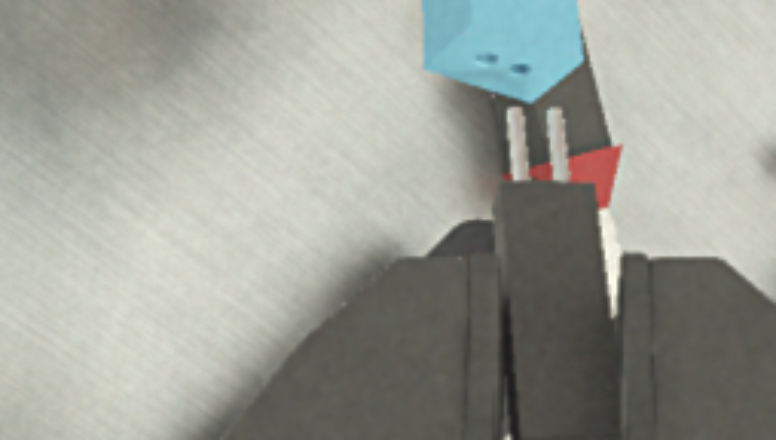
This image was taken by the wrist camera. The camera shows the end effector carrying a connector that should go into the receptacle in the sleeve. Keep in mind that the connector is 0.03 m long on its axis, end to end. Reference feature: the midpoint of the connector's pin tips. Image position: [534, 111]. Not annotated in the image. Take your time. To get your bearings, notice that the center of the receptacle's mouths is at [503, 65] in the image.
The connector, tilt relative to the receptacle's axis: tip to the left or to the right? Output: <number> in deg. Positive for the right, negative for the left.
-2
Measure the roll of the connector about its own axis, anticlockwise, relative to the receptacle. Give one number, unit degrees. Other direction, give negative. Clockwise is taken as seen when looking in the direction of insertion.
25
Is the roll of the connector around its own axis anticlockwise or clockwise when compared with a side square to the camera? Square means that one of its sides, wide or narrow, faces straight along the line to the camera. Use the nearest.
Clockwise
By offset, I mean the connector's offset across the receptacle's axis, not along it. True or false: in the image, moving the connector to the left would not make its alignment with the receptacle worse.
True
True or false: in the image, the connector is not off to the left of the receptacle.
True
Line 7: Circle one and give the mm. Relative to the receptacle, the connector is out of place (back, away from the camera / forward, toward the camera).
Back, away from the camera, 1 mm
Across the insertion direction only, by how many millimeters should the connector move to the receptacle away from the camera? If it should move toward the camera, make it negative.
-1 mm
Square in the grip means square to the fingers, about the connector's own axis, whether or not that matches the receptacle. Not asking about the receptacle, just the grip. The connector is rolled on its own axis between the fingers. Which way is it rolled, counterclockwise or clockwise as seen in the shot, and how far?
Clockwise, 11°
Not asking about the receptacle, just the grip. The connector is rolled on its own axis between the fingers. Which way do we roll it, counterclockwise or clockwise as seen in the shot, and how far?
Counterclockwise, 11°
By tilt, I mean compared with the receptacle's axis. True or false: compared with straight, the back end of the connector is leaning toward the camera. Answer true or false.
true
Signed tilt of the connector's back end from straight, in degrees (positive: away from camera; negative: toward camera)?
-2°
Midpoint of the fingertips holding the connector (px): [559, 288]
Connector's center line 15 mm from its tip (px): [550, 268]
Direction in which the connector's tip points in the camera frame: [-0.08, -0.81, 0.58]
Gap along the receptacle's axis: 4 mm
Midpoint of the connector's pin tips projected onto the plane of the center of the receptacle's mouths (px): [531, 69]
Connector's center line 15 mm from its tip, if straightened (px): [545, 271]
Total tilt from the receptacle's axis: 3°
